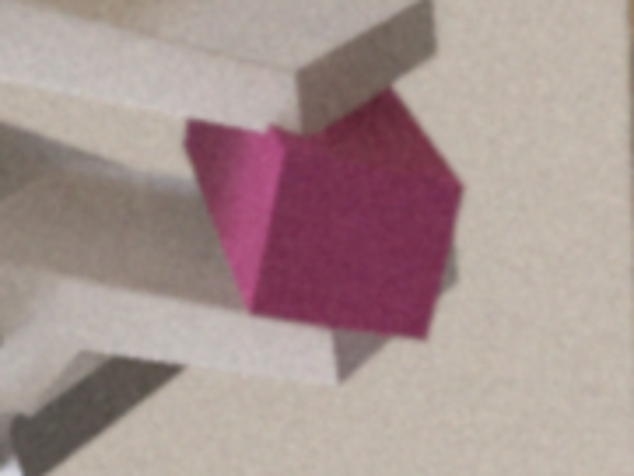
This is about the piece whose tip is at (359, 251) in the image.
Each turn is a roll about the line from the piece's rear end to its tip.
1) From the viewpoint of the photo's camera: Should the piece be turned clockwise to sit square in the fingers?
No
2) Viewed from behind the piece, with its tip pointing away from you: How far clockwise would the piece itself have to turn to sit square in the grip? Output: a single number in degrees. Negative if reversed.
18.6
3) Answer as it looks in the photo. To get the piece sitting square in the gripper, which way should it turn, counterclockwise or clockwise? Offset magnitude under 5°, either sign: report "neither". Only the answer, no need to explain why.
Counterclockwise
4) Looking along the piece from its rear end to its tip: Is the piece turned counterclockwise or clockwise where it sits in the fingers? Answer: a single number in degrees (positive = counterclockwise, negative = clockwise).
18.6
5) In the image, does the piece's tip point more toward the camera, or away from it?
Toward
